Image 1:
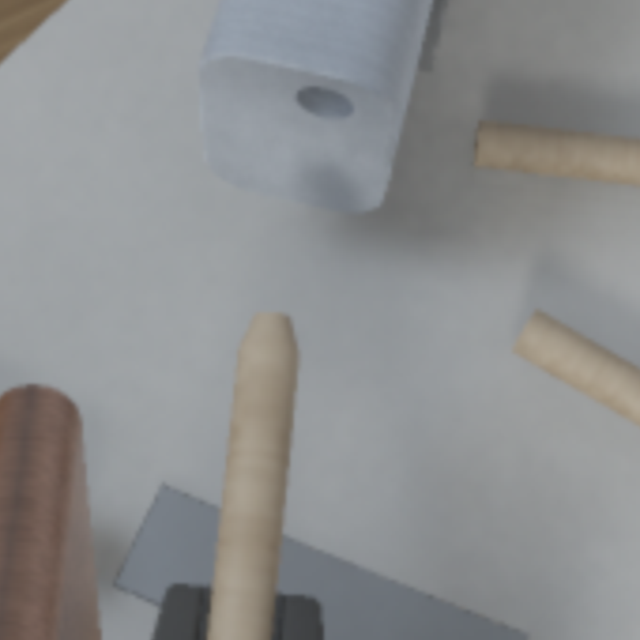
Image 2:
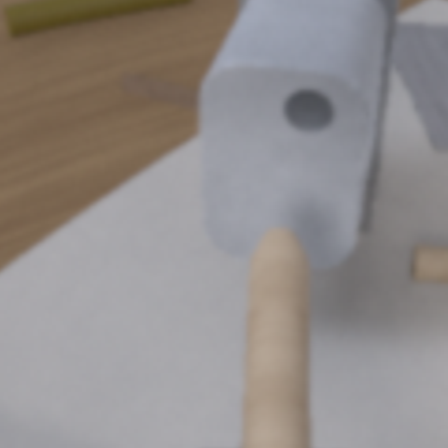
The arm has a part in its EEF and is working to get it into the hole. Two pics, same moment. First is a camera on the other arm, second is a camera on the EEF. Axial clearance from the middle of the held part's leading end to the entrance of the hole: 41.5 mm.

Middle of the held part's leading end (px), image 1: (272, 316)
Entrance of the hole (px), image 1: (324, 103)
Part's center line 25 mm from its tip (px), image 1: (258, 454)
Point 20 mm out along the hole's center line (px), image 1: (298, 197)
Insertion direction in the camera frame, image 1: [0.25, -0.85, 0.47]
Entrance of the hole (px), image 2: (308, 111)
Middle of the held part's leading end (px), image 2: (279, 239)
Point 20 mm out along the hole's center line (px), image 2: (294, 157)
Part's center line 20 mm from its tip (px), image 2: (278, 318)
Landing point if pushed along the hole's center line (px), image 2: (310, 132)
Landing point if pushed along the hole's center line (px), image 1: (327, 118)

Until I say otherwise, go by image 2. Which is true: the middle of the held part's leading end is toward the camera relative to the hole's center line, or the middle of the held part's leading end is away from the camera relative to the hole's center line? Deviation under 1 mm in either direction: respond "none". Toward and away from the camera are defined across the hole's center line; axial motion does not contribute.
Away

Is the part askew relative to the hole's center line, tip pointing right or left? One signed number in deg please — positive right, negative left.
-10

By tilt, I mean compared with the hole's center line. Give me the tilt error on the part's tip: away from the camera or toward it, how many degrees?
Toward the camera, 5°

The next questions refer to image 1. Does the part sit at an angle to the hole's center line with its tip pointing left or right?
Left

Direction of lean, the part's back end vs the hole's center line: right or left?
Right
